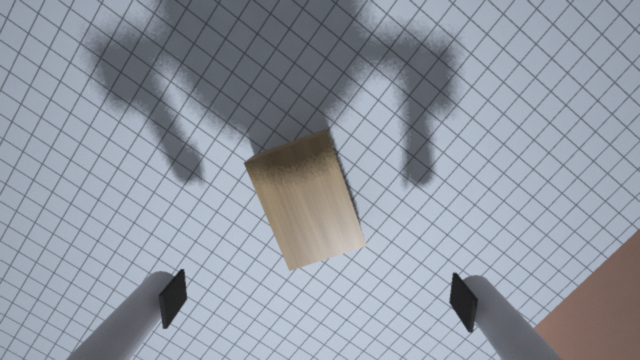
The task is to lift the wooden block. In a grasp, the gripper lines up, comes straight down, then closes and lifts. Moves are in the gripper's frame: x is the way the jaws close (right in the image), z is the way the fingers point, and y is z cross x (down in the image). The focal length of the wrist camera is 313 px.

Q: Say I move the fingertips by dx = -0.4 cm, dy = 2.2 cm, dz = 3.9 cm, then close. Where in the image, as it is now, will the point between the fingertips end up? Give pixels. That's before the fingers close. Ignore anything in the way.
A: [311, 281]

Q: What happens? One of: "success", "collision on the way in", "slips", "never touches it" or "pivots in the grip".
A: never touches it

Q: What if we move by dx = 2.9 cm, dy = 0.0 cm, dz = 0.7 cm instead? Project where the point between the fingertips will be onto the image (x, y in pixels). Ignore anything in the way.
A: [390, 277]

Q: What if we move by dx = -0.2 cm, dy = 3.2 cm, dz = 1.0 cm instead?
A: [312, 337]
